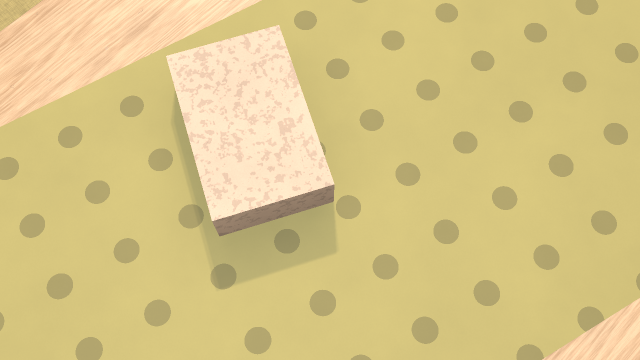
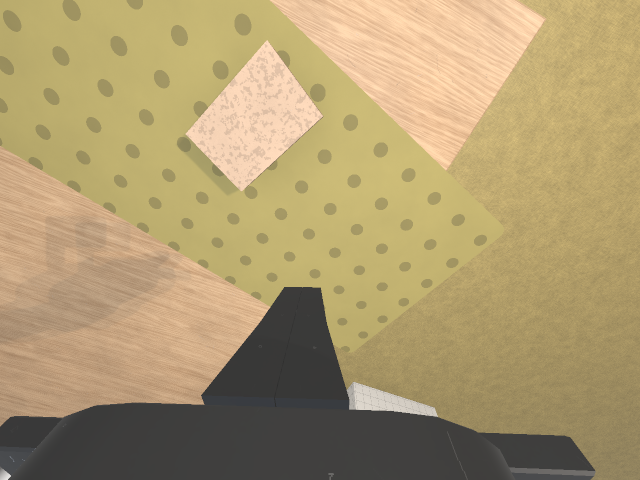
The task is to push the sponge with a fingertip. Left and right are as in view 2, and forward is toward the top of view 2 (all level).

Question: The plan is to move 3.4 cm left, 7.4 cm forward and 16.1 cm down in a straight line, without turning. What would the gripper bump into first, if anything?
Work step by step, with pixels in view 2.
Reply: Path of the gripper's tip: (303, 294) to (278, 100)
Height above the table: 20.3 cm to 4.2 cm
Nothing is in the way.
Answer: Nothing
